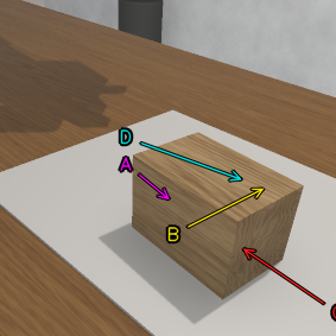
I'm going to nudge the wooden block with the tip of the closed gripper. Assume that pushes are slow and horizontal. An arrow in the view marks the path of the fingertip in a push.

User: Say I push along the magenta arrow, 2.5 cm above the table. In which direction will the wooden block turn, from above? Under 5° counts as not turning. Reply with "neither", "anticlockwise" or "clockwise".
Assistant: anticlockwise
